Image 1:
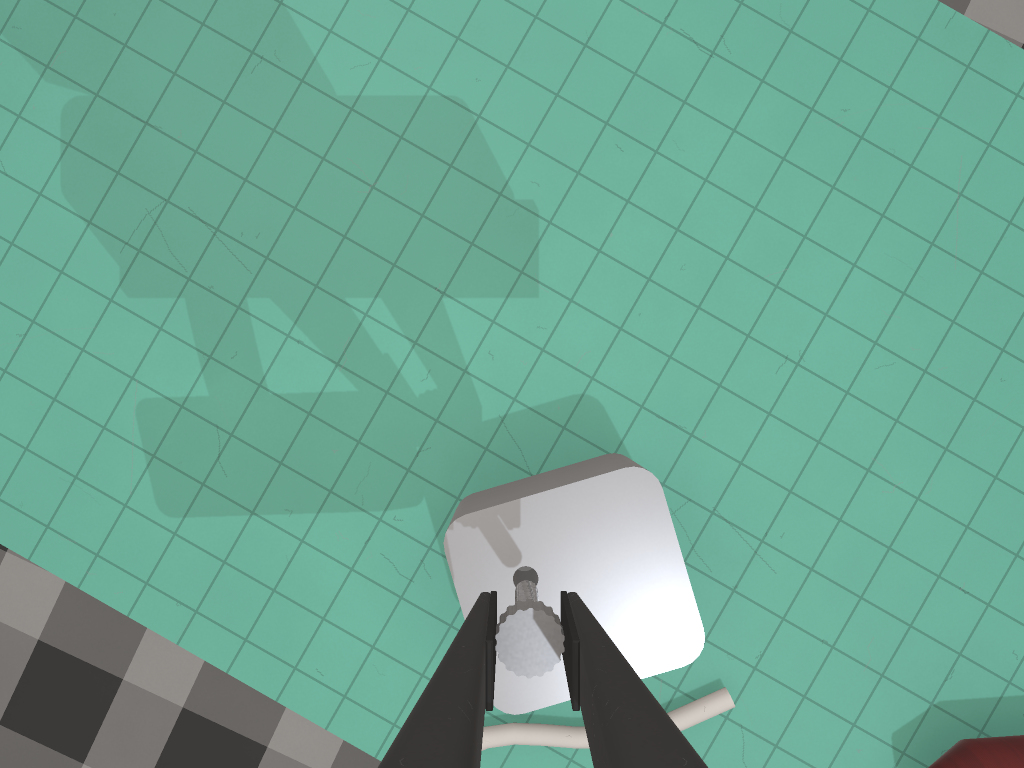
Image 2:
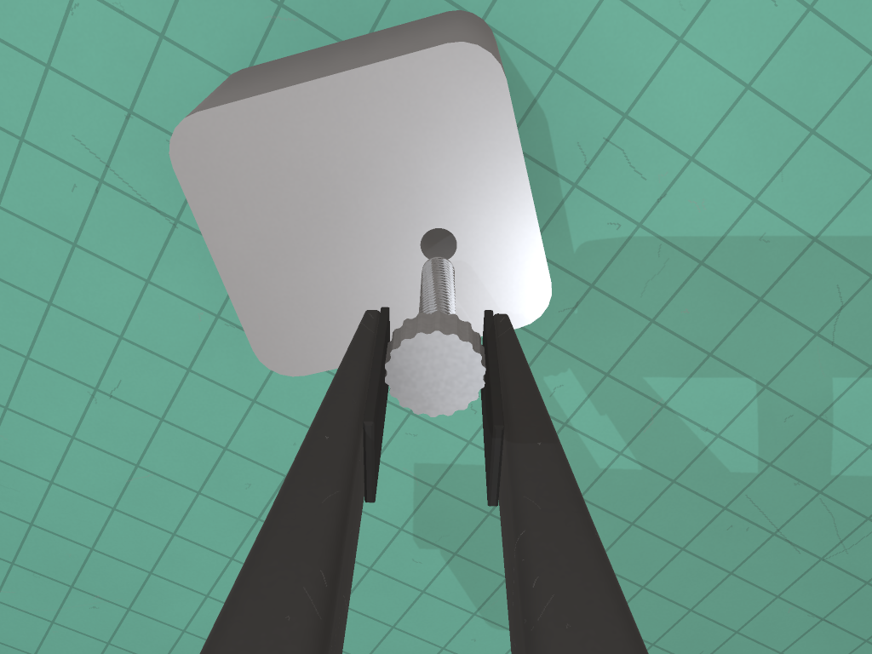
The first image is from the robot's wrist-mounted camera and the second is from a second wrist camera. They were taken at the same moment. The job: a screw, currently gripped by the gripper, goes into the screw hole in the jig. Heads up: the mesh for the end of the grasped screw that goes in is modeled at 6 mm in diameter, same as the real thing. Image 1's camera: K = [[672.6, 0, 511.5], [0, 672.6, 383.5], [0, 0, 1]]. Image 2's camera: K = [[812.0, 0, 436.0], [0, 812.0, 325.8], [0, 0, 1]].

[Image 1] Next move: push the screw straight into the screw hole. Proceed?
Yes. It's lined up and straight, so push it straight in.
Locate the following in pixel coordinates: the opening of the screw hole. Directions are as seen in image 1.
x=525, y=578
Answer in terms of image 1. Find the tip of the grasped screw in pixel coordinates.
x=526, y=591
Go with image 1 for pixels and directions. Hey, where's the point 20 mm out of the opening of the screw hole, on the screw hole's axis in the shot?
x=527, y=602
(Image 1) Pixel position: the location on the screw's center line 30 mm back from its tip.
x=529, y=635
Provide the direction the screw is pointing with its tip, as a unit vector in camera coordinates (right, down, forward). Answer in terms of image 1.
[0.00, 0.00, 1.00]
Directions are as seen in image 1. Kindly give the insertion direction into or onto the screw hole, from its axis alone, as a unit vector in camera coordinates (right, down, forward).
[0.00, 0.00, 1.00]
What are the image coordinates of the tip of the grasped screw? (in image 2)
x=438, y=271
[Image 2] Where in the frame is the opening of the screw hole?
x=438, y=245
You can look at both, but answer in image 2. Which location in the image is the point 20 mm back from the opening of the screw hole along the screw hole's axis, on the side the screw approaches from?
x=437, y=293
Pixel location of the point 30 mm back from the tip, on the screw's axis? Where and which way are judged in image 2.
x=435, y=359
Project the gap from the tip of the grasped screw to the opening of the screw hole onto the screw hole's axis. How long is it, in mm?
11.2 mm
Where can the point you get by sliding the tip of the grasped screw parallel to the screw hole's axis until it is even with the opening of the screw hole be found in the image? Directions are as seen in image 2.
x=439, y=245
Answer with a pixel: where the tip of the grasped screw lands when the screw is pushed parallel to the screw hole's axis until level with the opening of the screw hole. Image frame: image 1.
x=525, y=578
